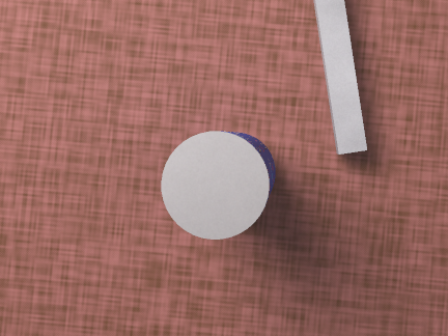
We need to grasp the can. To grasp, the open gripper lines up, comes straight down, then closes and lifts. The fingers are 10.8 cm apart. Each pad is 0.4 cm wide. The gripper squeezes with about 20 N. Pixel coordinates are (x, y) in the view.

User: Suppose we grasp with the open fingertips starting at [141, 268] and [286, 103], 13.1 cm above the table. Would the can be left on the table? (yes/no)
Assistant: no
